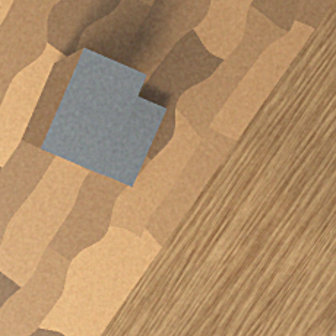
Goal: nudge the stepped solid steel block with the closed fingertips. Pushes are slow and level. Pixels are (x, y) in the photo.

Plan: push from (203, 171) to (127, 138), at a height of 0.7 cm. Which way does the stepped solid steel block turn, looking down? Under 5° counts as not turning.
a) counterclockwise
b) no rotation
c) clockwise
b
